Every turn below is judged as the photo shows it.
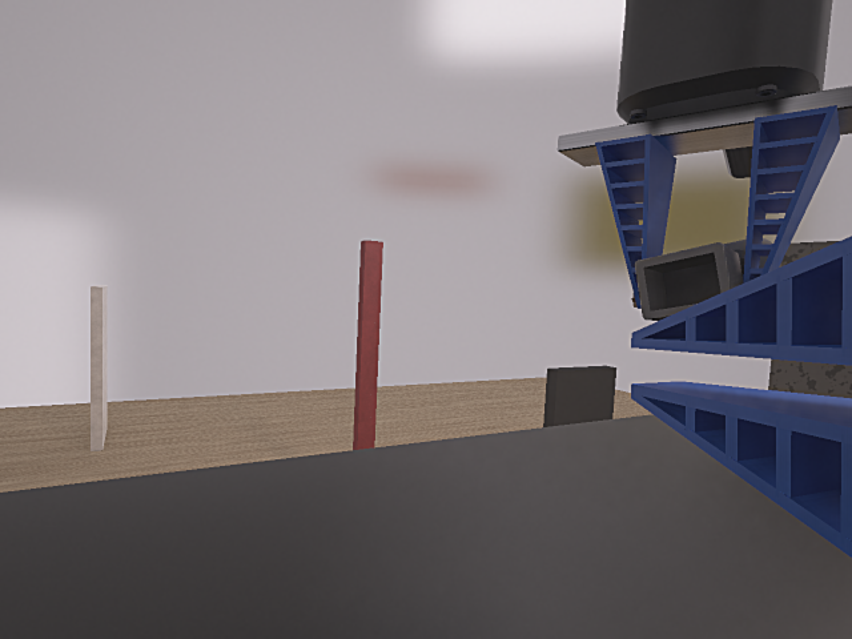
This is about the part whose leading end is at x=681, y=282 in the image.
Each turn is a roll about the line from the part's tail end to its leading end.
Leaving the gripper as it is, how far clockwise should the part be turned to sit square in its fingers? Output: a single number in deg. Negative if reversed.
13
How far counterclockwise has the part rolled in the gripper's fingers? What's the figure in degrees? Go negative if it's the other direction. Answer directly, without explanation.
13
